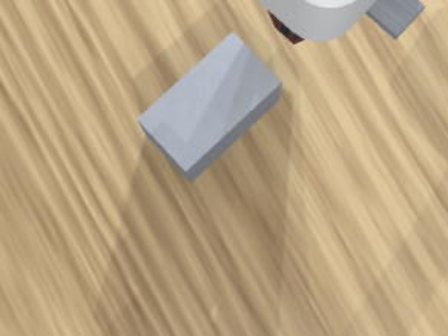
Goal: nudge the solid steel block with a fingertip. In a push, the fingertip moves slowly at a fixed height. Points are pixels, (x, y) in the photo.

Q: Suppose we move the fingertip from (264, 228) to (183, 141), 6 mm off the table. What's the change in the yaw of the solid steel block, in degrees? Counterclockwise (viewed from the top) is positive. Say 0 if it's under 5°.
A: -43
